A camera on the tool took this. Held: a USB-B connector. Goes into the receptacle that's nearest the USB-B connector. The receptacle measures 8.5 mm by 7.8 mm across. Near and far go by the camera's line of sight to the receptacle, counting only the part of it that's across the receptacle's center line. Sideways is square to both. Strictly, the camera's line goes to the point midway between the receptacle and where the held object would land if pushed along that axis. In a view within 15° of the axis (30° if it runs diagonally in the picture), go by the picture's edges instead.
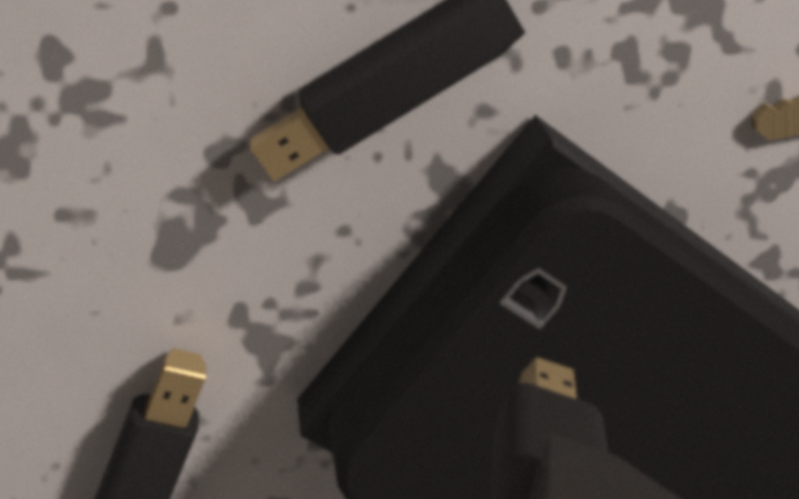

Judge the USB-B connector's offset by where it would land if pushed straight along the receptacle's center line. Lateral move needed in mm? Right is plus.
4.5 mm

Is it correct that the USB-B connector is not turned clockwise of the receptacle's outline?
Yes

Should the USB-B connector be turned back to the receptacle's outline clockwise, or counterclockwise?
clockwise

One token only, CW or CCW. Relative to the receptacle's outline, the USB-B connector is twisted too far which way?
CCW

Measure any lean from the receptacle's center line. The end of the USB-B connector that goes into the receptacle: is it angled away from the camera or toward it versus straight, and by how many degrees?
Away from the camera, 17°

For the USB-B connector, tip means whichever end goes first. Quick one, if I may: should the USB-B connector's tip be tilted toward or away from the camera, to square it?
Toward

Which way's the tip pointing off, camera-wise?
Away from the camera.

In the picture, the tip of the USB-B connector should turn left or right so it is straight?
left

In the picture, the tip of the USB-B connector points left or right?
right

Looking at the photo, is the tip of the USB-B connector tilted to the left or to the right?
To the right.

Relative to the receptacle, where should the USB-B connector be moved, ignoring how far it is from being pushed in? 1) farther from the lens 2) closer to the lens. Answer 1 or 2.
1

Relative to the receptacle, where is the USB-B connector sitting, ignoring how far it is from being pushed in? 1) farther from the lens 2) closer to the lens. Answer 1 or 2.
2
